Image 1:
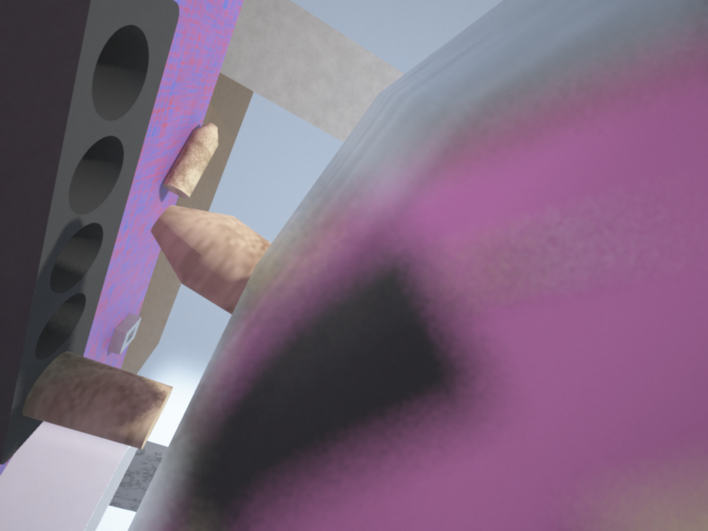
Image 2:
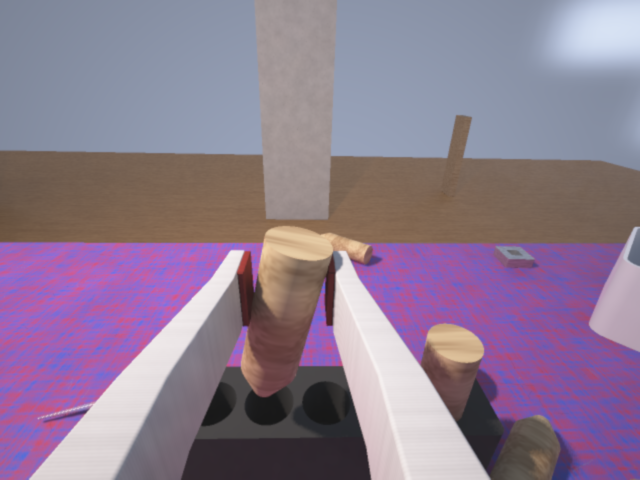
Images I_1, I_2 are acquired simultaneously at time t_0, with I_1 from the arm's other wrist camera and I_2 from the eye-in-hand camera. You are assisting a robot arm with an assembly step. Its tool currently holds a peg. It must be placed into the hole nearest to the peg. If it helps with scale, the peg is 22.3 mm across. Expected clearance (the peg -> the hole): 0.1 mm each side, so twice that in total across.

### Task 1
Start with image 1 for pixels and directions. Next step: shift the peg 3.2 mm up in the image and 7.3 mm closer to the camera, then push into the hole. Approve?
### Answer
No. That move goes the wrong way. Tilt the peg's rear end 11 degrees up in the image and 6 degrees closer to the camera, pivoting on its tip. Move the peg 3.2 mm up in the image and 7.3 mm farther from the camera. Then slide it straight in.
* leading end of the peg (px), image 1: (161, 218)
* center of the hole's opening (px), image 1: (98, 176)
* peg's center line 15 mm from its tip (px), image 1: (213, 252)
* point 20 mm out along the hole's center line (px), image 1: (174, 210)
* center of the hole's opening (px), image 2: (269, 402)
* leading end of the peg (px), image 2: (264, 387)
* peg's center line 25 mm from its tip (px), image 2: (274, 343)
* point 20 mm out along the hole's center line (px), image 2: (267, 371)
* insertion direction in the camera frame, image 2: [-0.03, 0.89, 0.45]
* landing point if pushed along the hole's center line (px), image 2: (266, 418)
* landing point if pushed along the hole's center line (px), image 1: (79, 181)

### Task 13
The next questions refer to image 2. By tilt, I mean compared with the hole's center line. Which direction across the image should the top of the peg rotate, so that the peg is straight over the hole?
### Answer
Left

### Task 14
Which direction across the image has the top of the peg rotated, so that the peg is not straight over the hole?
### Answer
Right
